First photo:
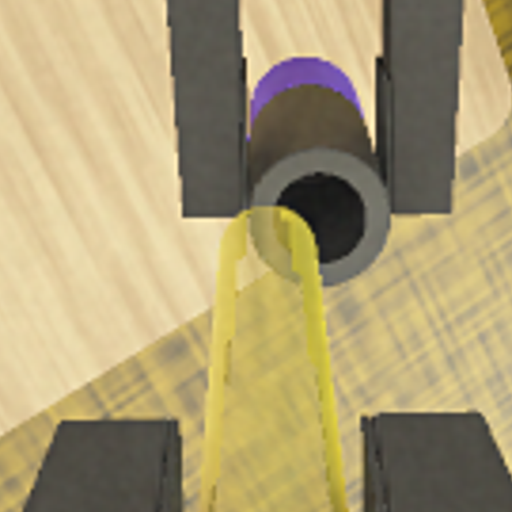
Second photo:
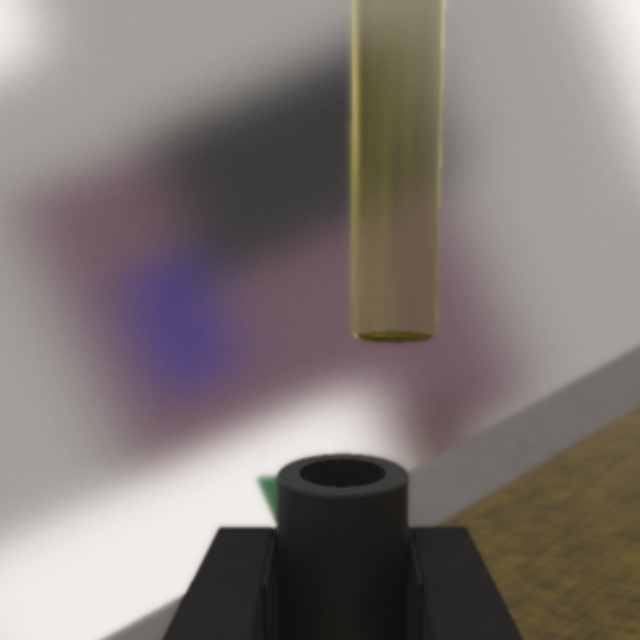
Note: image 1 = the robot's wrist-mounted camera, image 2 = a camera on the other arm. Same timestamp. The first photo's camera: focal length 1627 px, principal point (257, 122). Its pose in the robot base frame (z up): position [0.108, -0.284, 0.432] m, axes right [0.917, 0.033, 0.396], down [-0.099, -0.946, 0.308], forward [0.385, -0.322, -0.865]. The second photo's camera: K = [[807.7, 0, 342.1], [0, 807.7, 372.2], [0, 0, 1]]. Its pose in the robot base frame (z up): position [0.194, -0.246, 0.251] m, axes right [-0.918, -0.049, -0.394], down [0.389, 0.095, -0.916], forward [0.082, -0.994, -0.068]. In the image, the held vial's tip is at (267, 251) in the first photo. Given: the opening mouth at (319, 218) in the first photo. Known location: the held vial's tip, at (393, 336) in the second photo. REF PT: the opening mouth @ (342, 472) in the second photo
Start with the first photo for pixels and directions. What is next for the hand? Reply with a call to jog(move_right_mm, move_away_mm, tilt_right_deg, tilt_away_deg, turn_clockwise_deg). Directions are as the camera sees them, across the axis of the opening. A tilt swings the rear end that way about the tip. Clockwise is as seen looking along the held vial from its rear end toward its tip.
jog(7.9, 2.6, 0, 0, 0)
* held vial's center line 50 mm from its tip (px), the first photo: (270, 386)
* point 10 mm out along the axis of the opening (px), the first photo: (322, 237)
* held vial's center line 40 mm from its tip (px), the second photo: (397, 67)
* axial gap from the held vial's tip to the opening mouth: 23.0 mm
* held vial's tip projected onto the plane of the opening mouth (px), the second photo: (391, 476)
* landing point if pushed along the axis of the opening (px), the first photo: (266, 206)
